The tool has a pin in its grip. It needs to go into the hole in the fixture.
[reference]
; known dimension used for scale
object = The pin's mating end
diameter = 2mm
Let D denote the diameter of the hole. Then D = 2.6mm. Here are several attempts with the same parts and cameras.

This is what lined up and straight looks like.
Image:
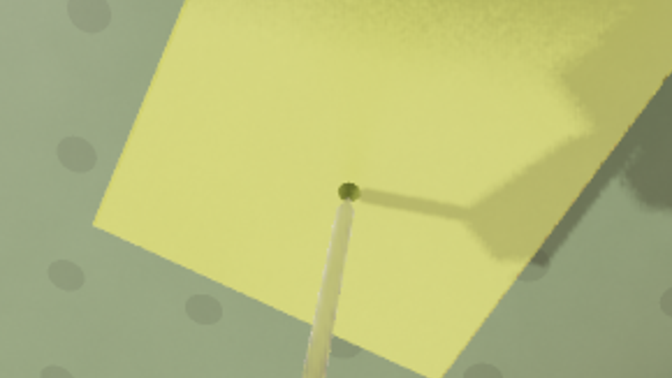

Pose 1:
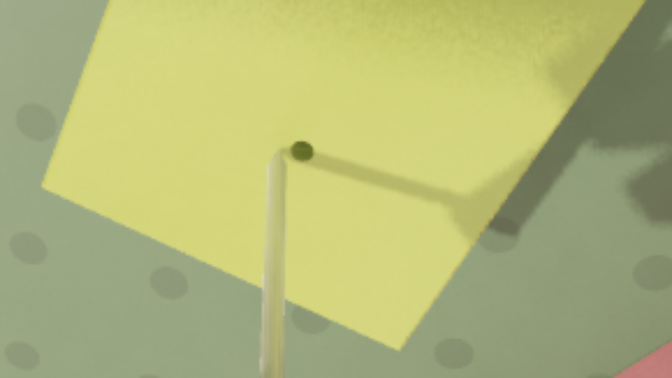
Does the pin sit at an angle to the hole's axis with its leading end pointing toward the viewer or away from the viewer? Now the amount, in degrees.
toward, 3 degrees
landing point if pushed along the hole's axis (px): [278, 149]
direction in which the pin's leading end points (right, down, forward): [0.03, -0.64, 0.77]

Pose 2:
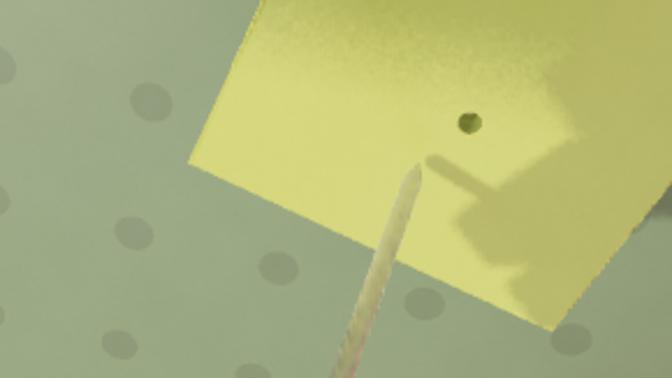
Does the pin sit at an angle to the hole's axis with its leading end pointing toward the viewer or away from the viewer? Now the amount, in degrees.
toward, 6 degrees
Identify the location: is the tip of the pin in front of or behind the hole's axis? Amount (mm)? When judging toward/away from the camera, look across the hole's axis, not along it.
behind, 4.2 mm
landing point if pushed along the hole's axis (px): [419, 155]
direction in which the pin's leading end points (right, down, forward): [0.31, -0.63, 0.71]

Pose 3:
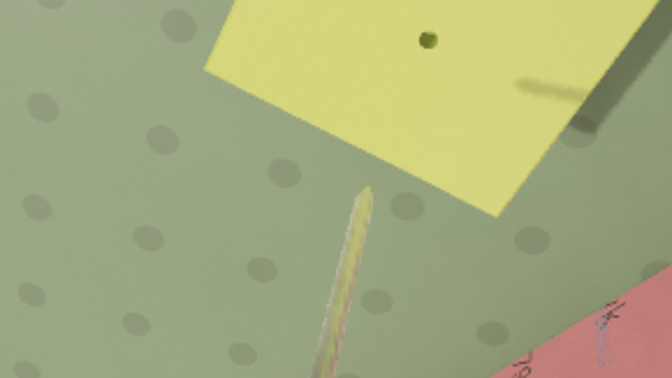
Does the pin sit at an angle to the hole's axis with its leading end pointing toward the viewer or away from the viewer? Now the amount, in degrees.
0 degrees
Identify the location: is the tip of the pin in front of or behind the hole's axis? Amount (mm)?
behind, 3.5 mm
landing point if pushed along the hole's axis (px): [399, 58]
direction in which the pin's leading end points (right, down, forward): [0.21, -0.59, 0.78]

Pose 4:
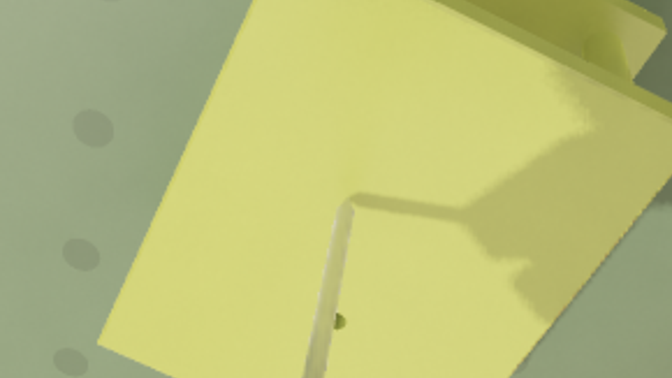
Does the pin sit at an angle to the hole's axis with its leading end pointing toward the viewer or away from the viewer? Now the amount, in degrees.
0 degrees
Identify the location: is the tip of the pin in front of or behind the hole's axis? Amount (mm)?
in front, 17.7 mm
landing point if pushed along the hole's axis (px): [348, 197]
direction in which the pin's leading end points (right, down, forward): [0.16, -0.56, 0.81]
